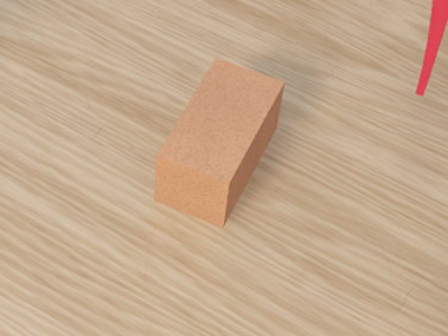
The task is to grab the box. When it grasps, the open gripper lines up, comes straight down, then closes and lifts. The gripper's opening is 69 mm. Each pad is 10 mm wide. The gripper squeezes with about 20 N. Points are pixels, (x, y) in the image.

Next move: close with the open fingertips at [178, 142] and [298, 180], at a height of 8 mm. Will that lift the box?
Yes.
